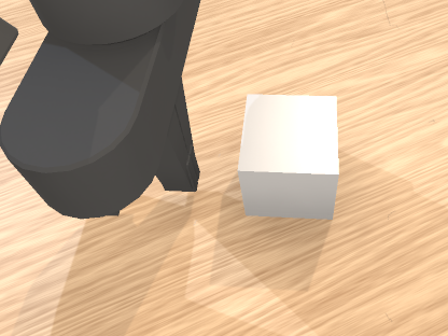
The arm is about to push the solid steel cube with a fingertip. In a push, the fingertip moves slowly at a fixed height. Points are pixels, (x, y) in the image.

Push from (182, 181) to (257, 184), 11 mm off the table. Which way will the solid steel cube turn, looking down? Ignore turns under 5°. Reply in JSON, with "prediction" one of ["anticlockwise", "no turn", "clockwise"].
{"prediction": "anticlockwise"}
